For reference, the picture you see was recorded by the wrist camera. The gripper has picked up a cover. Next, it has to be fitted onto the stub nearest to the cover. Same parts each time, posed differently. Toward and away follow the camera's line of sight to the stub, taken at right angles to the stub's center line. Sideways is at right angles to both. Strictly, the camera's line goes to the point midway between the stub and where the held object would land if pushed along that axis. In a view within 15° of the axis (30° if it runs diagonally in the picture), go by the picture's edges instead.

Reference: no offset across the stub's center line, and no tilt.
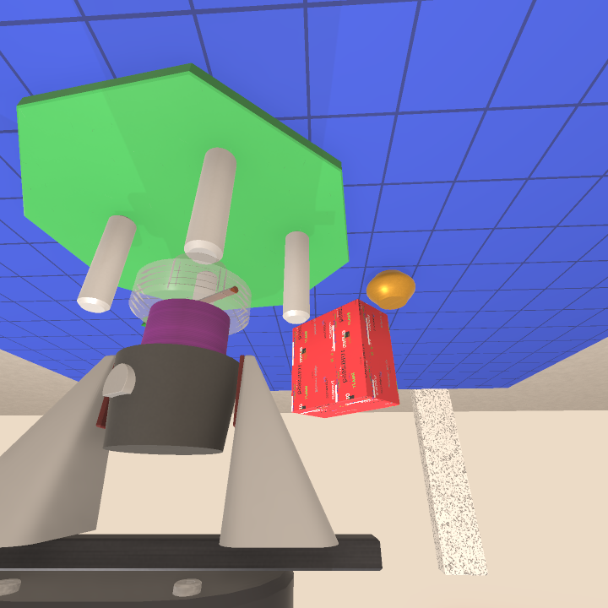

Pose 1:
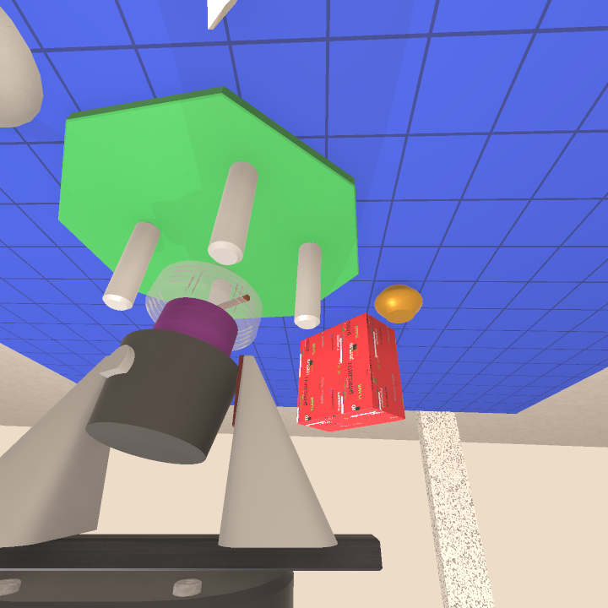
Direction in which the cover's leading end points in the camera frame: [0.13, -0.75, 0.65]

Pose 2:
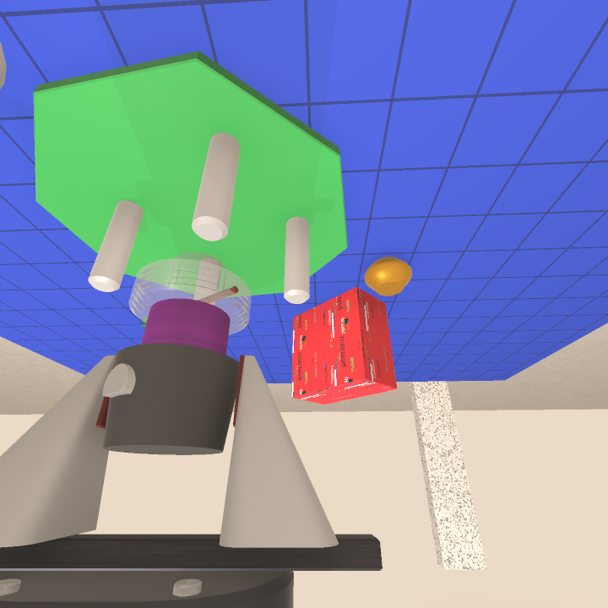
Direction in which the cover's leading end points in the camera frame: [0.00, -0.87, 0.49]

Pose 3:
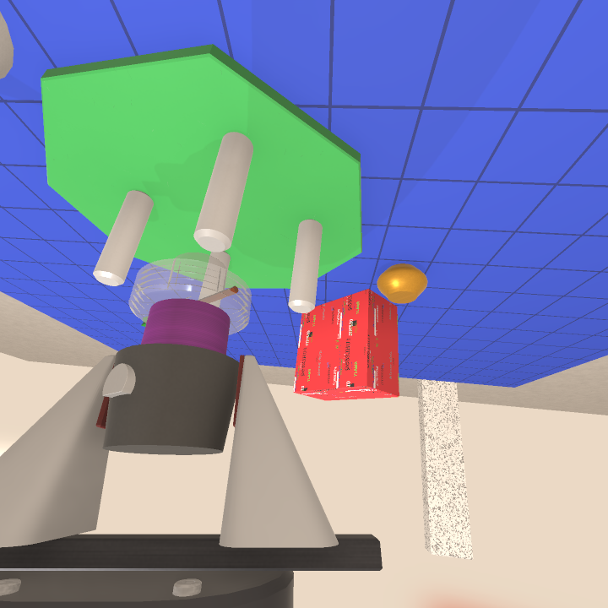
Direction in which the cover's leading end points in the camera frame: [0.00, -0.87, 0.49]

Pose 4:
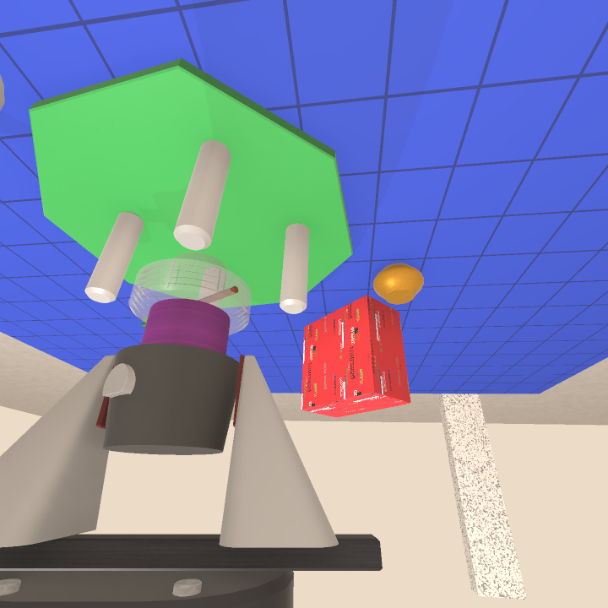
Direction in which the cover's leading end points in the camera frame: [0.00, -0.87, 0.49]

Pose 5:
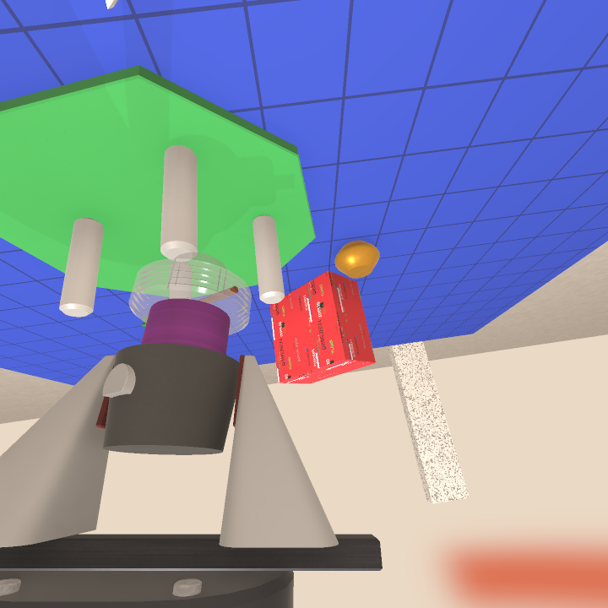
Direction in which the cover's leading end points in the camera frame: [0.00, -0.87, 0.49]

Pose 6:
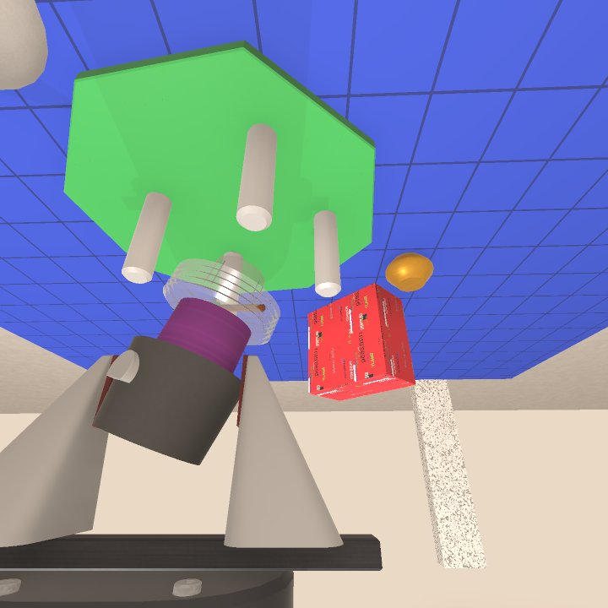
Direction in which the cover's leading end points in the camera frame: [0.33, -0.82, 0.46]

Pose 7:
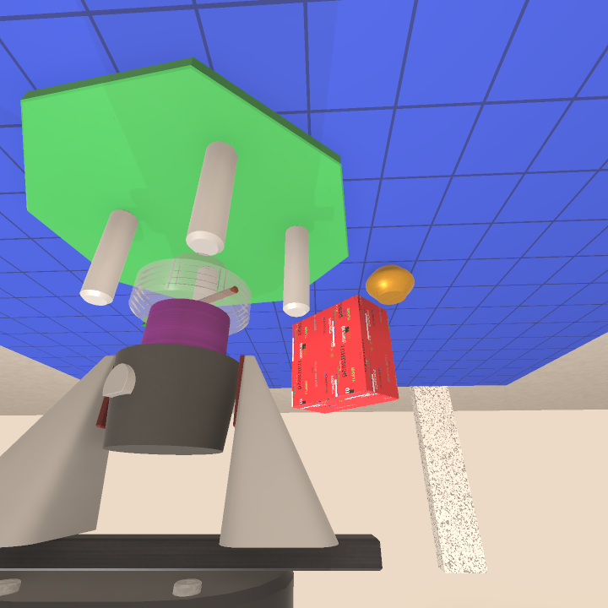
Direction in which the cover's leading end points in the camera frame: [0.00, -0.87, 0.49]
